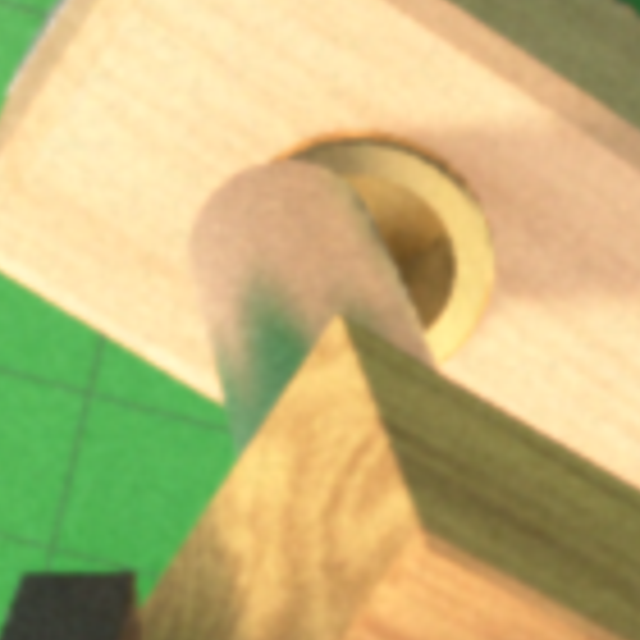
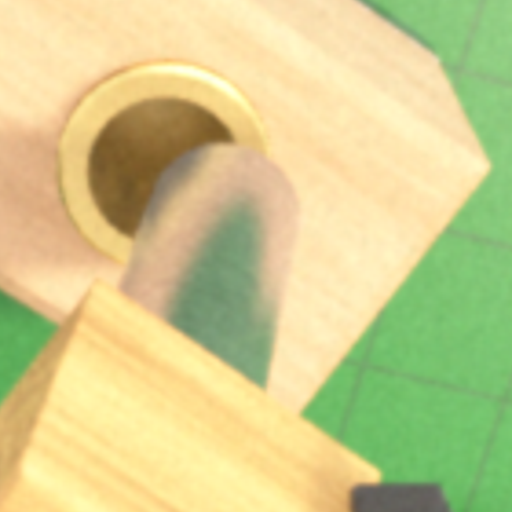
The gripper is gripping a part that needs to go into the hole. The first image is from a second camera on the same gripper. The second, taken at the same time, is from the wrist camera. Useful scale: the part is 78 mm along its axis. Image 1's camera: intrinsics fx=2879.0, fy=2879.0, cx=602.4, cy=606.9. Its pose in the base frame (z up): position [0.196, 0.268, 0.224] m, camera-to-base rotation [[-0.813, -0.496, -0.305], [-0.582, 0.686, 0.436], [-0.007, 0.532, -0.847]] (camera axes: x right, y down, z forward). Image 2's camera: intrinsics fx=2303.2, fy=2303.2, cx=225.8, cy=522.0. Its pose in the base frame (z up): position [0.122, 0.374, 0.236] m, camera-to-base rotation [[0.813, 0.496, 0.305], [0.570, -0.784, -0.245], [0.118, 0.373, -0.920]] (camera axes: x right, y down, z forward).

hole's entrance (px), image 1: [360, 267]
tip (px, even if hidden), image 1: [280, 244]
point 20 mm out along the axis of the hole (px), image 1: [353, 382]
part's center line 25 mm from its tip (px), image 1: [329, 383]
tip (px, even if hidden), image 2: [227, 209]
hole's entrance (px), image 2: [164, 172]
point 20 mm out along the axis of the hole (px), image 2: [173, 257]
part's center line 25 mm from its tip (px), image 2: [193, 326]
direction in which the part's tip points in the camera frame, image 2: [0.10, -0.46, 0.88]
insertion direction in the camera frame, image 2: [-0.06, -0.45, 0.89]
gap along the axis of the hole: 2 mm
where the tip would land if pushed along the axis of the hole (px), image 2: [226, 201]
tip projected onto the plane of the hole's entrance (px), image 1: [282, 233]
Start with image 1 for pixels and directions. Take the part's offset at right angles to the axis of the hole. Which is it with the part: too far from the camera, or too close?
Too close to the camera, 2 mm.
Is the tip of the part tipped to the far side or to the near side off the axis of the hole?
far side
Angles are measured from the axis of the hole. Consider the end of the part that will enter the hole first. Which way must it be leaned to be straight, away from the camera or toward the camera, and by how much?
Toward the camera, 1.8°
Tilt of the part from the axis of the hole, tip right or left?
left
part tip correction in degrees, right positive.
8.9
